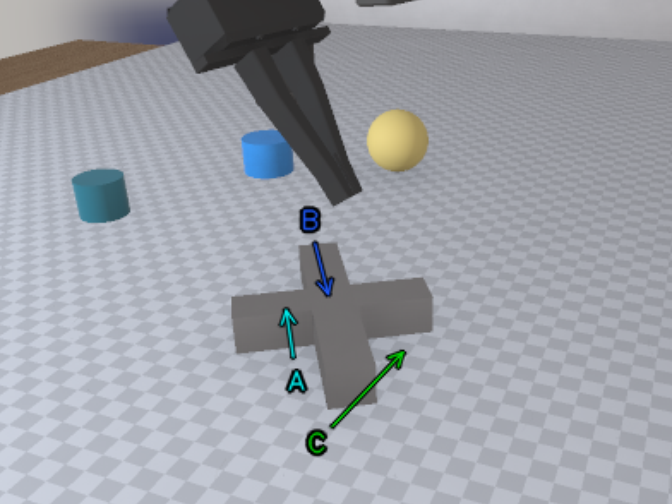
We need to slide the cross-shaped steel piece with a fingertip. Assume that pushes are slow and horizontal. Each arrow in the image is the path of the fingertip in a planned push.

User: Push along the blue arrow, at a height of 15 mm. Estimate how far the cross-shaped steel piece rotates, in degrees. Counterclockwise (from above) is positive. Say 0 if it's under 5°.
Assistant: 0
